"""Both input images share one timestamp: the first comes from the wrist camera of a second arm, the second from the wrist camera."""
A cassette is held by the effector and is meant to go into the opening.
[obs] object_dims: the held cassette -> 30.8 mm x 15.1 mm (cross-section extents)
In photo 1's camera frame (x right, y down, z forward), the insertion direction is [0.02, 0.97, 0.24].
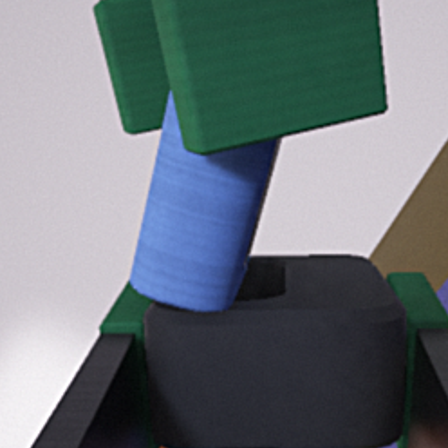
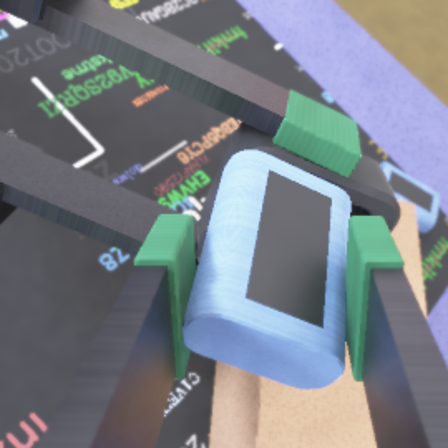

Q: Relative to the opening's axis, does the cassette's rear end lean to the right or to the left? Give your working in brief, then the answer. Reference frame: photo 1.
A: Leading end at (193, 276)
10 mm back along its center line: (208, 215)
If it were straight, that would be at (189, 212)
The difference has a component of 18.4 px to the right
At about 6.53 px/mm, that's 18.4 / 6.53 = 2.8 mm
Its rear end leans asin(2.8 / 10) = 16° that way, so its leading end points to the left
So: right

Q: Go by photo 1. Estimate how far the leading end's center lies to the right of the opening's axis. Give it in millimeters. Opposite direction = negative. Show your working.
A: Leading end at (193, 276), opening at (240, 276)
Gap along the axis ≈ 2.5 mm
Pushed straight in, it lands at (193, 291)
Its miss has a component of 47.3 px to the left
Scale that way ≈ 5.99 px/mm
Offset = 47.3 / 5.99 = 7.9 mm
So: -7.9

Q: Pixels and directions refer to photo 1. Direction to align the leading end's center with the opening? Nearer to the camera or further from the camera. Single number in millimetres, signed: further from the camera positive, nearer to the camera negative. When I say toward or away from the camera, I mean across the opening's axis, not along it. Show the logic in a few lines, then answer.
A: Photo 1: leading end at (193, 276), opening at (240, 276)
Photo 2: leading end at (287, 189), opening at (312, 220)
Let g be the gap along the axis, d the offset away from photo 1's camera, and s the offset to the right in photo 1
s ≈ -7.9 mm
In photo 1 it looks 0.3 mm out along the axis: 0.98 g + 0.22 d + 0.01 s = 0.3
In photo 2 it looks -4.2 mm across the axis (right is positive): 0.86 d - 0.51 s = -4.2
Solving: g = 2.5 mm, d = -9.6 mm
So: 9.6

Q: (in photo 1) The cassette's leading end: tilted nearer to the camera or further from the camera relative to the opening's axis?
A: further

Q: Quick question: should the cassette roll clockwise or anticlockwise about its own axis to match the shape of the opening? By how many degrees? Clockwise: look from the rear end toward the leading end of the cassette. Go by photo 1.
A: anticlockwise, 2 deg

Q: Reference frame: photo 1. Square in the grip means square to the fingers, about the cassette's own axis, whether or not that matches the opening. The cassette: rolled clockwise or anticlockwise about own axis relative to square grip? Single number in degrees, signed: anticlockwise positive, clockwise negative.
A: -27
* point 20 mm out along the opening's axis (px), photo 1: (236, 160)
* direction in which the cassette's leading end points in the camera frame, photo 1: [-0.27, 0.92, 0.28]
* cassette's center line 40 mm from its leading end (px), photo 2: (265, 336)
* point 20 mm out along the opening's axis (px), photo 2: (322, 270)
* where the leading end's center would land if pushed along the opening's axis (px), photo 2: (286, 184)
